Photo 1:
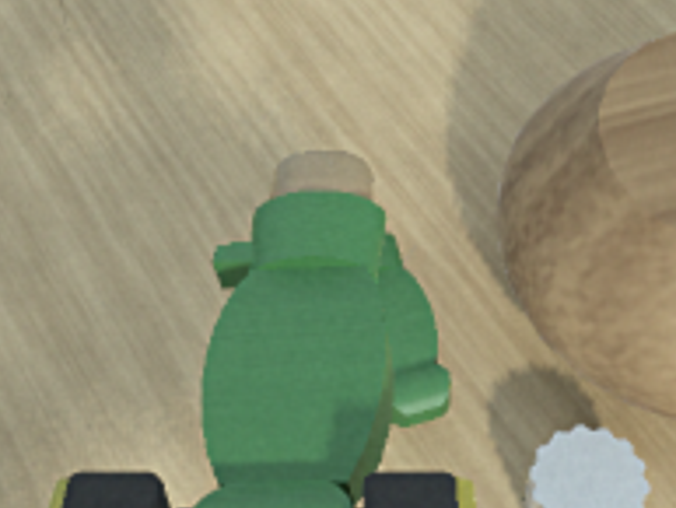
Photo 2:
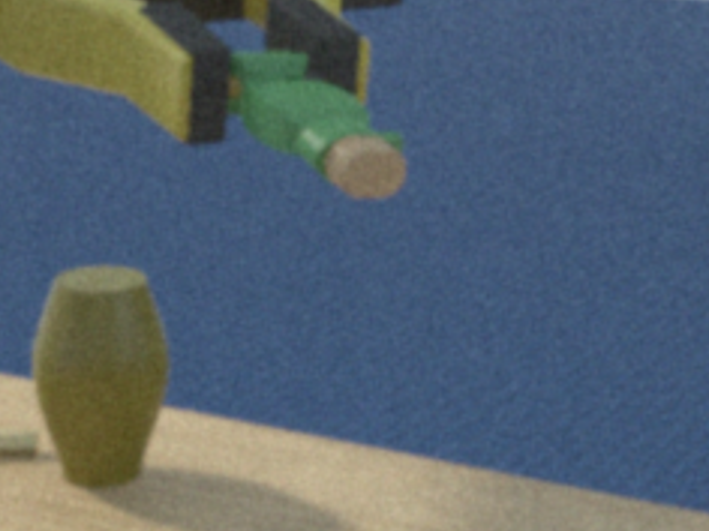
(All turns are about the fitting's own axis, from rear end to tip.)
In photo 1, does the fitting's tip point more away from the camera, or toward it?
away

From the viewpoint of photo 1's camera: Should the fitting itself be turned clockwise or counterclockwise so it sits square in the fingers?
clockwise
